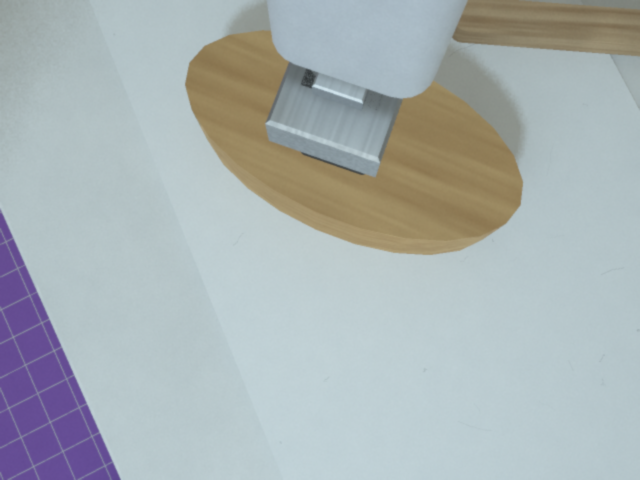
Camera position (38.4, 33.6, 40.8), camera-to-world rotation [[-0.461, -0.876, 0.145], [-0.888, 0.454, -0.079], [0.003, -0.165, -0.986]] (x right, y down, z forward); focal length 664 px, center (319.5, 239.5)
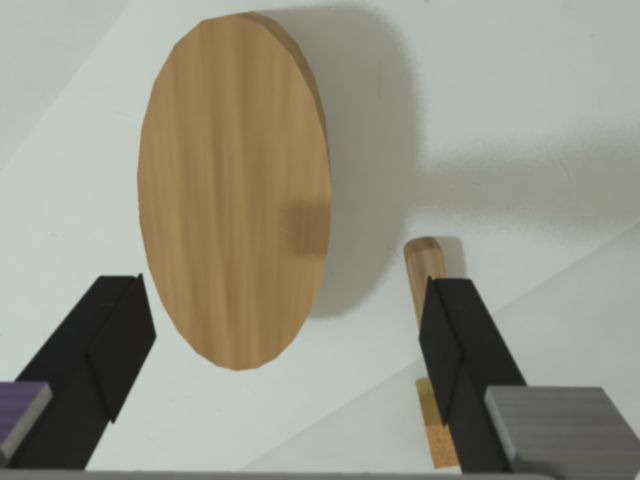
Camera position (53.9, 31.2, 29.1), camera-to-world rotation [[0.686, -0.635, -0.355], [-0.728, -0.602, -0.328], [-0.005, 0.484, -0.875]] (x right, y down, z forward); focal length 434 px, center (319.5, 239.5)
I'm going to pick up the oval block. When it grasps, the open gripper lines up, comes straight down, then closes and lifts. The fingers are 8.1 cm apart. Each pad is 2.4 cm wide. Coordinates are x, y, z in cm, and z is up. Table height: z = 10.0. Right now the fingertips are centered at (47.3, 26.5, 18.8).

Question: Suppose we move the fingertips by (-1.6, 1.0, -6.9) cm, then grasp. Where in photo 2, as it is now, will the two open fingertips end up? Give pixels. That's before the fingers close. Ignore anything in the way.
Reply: (166, 218) and (350, 219)

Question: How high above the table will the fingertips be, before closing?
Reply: 1.9 cm

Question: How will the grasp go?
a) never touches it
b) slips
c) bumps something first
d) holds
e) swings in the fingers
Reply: c

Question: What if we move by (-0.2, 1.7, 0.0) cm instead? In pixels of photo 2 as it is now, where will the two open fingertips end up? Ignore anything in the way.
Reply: (96, 277) and (380, 279)

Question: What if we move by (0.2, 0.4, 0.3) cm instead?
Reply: (138, 301) and (420, 303)

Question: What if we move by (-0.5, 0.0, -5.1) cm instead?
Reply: (187, 235) and (388, 236)

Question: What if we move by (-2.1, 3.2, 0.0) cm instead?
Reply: (15, 287) and (294, 289)
